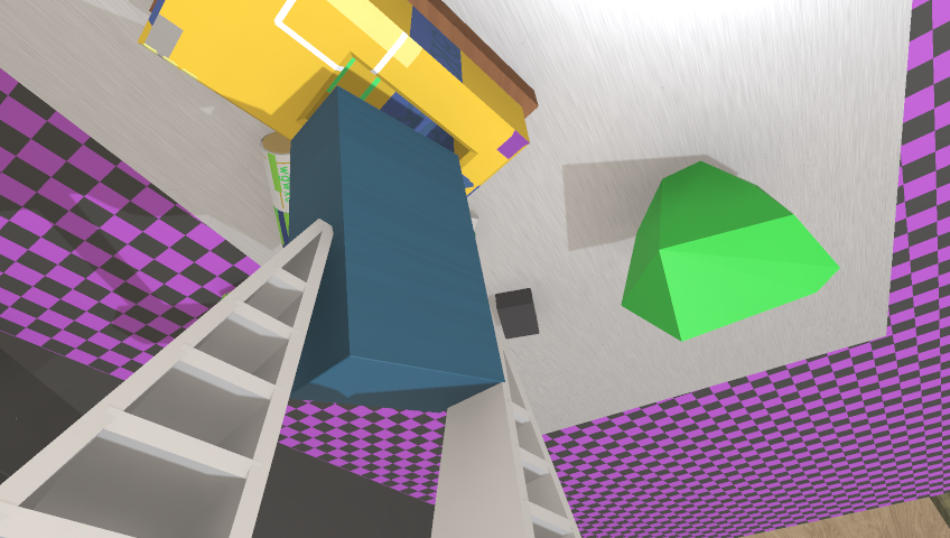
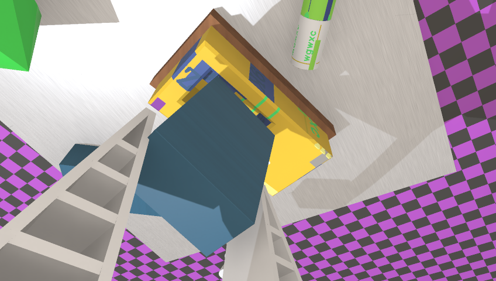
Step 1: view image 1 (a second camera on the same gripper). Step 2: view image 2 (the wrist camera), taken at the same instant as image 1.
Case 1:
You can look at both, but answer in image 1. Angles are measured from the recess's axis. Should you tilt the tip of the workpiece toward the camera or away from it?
away

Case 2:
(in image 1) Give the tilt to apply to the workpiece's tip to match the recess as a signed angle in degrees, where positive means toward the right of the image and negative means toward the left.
+10°

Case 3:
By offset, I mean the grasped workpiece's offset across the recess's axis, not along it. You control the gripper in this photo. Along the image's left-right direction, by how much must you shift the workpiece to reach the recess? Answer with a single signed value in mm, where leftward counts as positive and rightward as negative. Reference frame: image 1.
-3.3 mm

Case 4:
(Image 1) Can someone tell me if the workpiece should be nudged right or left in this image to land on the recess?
It should be nudged right.
